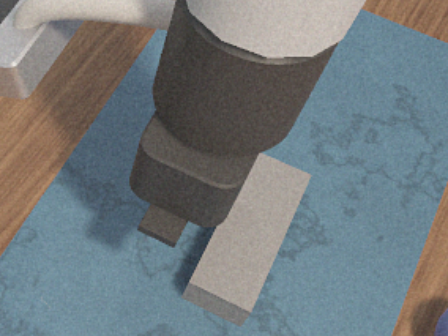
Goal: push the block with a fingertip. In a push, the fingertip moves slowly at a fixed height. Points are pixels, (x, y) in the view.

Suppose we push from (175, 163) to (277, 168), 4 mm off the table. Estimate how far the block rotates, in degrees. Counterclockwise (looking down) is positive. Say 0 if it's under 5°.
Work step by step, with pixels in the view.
In the view, it goes mostly right.
The center of mass is at (248, 234). Projected to the push's height, it's at (245, 239).
The push's line passes above the center of mass.
Pushing right, above the center of mass, turns it clockwise.
Answer: -22
